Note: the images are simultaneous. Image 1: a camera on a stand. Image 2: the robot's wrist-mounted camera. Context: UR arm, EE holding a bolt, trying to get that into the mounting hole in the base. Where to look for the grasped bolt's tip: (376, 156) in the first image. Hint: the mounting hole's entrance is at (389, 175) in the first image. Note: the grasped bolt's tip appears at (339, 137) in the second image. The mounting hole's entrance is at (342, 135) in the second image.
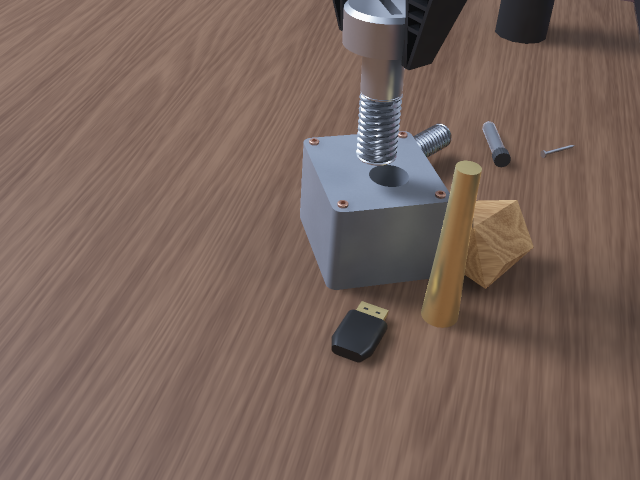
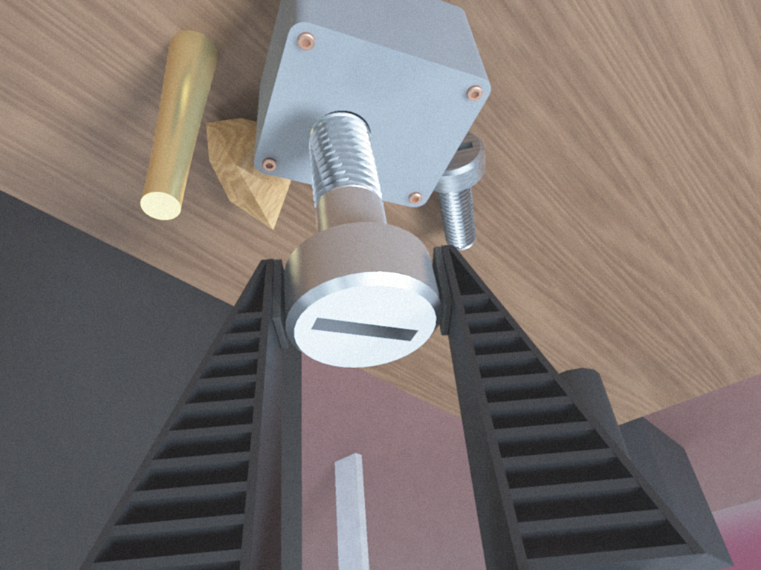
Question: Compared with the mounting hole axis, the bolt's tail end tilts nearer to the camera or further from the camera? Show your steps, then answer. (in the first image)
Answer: If it were straight, the bolt would be seen about 59° from end-on
It's seen about 60° from end-on
Its tail end leans 60 - 59 = 1° further from the camera, so its tip points nearer to the camera
=> Further

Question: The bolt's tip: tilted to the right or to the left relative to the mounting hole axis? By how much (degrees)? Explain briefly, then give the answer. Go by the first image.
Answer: Tip at (376, 156)
50 mm back along its center line: (383, 58)
If it were straight, that would be at (387, 60)
The difference has a component of 3.8 px to the left
At about 2.24 px/mm, that's 3.8 / 2.24 = 1.7 mm
Its tail end leans asin(1.7 / 50) = 2° that way, so its tip points to the right
=> 2° right

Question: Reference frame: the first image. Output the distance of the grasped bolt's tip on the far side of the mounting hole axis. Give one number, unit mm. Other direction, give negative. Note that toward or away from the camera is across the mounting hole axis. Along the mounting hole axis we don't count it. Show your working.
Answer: The first image: tip at (376, 156), mounting hole at (389, 175)
The second image: tip at (339, 137), mounting hole at (342, 135)
Let g be the gap along the axis, d the offset away from the first image's camera, and s the offset to the right in the first image
s ≈ -7.3 mm
In the first image it looks 8.5 mm out along the axis: 0.84 g + 0.54 d + 0.01 s = 8.5
In the second image it looks -0.9 mm across the axis (right is positive): 0.74 d - 0.68 s = -0.9
Solving: g = 15.3 mm, d = -7.9 mm
=> -7.9

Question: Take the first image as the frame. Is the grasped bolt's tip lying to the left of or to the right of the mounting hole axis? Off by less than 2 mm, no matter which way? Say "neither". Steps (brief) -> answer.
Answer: Tip at (376, 156), mounting hole at (389, 175)
Gap along the axis ≈ 15.1 mm
Pushed straight in, it lands at (373, 182)
Its miss has a component of 14.7 px to the left
Scale that way ≈ 2.01 px/mm
Offset = 14.7 / 2.01 = 7.3 mm
=> Left
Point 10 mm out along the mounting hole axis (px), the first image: (391, 158)
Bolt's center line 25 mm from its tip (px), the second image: (346, 189)
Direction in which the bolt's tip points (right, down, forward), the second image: [-0.13, -0.77, 0.62]
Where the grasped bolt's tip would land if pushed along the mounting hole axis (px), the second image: (337, 109)

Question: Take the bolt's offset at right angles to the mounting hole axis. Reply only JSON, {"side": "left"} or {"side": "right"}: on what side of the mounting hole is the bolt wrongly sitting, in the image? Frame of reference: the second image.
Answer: {"side": "left"}

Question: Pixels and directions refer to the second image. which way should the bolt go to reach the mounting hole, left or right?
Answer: right
